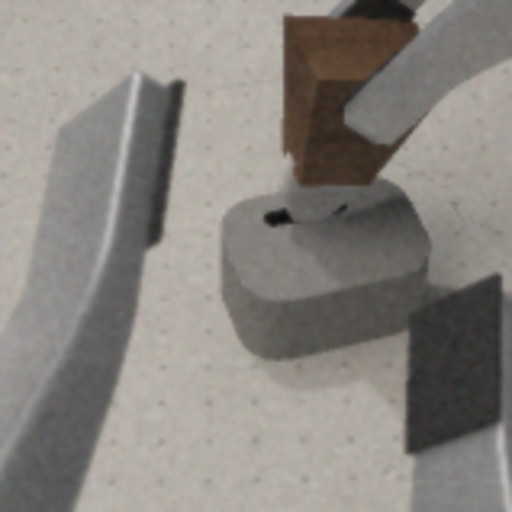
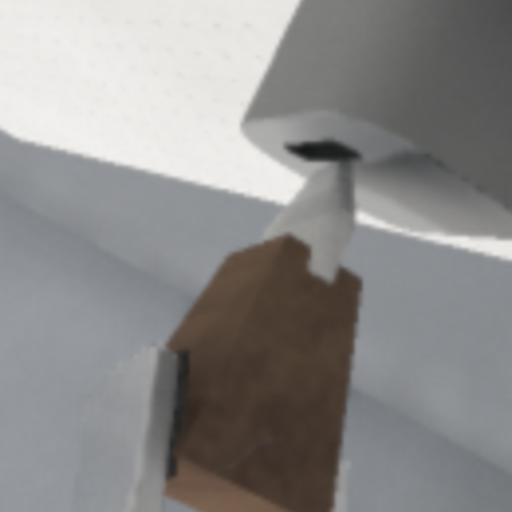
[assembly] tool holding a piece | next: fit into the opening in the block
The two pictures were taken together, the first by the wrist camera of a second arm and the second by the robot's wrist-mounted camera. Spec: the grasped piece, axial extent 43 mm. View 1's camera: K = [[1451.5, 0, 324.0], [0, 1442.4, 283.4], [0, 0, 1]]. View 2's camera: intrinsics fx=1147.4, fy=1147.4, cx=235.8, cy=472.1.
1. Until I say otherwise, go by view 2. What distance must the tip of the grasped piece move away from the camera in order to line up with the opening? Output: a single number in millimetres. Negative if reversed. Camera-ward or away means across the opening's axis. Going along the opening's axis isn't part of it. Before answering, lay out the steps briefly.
View 2: tip at [332, 169], opening at [321, 151]
View 1: tip at [307, 217], opening at [305, 212]
Let g be the gap along the axis, d the offset away from view 2's camera, and s the offset to the right in view 2
s ≈ 2.2 mm
In view 2 it looks 1.3 mm out along the axis: 0.98 g + 0.22 d = 1.3
In view 1 it looks 0.5 mm across the axis (right is positive): -0.74 d + 0.67 s = 0.5
Solving: g = 1.0 mm, d = 1.3 mm
Final answer: -1.3

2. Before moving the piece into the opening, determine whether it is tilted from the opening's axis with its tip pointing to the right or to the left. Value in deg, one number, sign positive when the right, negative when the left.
-4

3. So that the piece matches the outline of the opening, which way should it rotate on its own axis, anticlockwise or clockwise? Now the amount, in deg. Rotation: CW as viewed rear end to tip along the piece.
anticlockwise, 1°

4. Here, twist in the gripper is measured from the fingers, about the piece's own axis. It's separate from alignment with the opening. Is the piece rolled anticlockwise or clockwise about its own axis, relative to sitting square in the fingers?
anticlockwise

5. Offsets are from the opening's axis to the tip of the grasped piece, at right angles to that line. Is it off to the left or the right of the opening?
right

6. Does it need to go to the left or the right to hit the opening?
left

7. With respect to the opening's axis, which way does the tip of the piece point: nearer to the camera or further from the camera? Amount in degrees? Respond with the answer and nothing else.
further, 14°

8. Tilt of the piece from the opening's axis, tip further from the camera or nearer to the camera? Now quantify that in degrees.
further, 14°
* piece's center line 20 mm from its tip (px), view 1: [334, 142]
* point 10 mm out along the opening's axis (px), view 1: [307, 177]
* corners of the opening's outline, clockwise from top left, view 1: [260, 213], [342, 196], [349, 210], [267, 228]
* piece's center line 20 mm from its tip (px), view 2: [272, 316]
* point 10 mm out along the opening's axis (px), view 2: [283, 227]
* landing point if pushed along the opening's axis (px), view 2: [336, 162]
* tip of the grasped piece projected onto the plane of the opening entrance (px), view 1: [307, 220]
